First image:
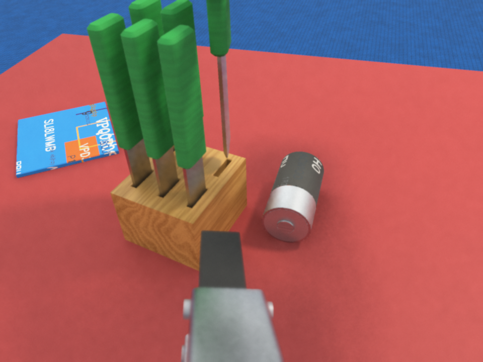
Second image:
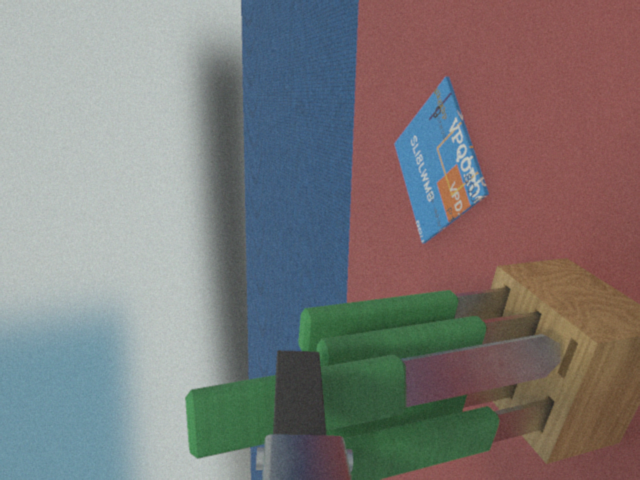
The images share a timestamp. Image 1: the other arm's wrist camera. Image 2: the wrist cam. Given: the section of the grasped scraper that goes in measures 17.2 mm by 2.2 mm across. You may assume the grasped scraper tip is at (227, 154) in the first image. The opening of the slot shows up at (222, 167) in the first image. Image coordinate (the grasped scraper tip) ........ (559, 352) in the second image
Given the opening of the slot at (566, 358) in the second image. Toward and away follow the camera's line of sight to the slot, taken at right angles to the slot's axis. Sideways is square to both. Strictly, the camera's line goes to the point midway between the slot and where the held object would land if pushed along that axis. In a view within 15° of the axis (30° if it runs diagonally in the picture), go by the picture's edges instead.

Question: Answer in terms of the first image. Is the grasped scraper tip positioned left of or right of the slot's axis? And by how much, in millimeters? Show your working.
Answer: Leading end at (227, 154), slot at (222, 167)
Gap along the axis ≈ 7.3 mm
Pushed straight in, it lands at (228, 163)
Its miss has a component of 6.0 px right
Scale that way ≈ 1.49 px/mm
Offset = 6.0 / 1.49 = 4.0 mm
So: right, 4.0 mm

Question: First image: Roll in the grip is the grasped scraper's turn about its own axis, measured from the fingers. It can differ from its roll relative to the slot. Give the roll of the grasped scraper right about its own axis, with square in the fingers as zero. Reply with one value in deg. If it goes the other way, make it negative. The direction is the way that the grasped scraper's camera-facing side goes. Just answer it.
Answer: +21

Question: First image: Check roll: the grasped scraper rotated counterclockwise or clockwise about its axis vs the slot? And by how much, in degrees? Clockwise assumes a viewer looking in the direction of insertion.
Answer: counterclockwise, 21°

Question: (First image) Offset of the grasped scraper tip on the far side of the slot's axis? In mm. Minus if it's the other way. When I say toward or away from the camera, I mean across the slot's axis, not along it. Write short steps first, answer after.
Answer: The first image: leading end at (227, 154), slot at (222, 167)
The second image: leading end at (559, 352), slot at (566, 358)
Let g be the gap along the axis, d the offset away from the first image's camera, and s the offset to the right in the first image
s ≈ 4.0 mm
In the first image it looks 8.3 mm out along the axis: 0.78 g + 0.63 d - 0.01 s = 8.3
In the second image it looks -2.8 mm across the axis (down is positive): -0.96 d + 0.29 s = -2.8
Solving: g = 7.4 mm, d = 4.1 mm
So: +4.1
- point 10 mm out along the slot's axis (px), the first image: (221, 155)
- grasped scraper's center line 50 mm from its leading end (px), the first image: (223, 86)
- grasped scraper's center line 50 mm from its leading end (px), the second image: (454, 373)
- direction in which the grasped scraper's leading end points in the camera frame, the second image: [0.94, -0.07, 0.33]
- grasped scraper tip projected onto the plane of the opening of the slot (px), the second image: (573, 350)

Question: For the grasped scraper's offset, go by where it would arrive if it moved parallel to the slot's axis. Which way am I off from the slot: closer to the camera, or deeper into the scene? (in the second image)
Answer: Closer to the camera.
